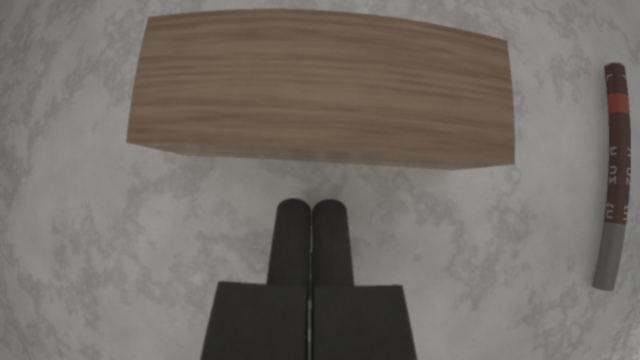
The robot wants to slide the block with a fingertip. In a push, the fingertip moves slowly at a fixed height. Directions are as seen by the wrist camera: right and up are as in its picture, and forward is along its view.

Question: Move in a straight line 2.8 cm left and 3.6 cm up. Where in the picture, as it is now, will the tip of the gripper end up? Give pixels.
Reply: [238, 126]

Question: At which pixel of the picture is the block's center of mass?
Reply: [324, 97]

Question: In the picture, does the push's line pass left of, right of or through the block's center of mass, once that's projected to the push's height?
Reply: Left of it

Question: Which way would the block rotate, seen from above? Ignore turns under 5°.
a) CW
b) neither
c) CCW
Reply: a
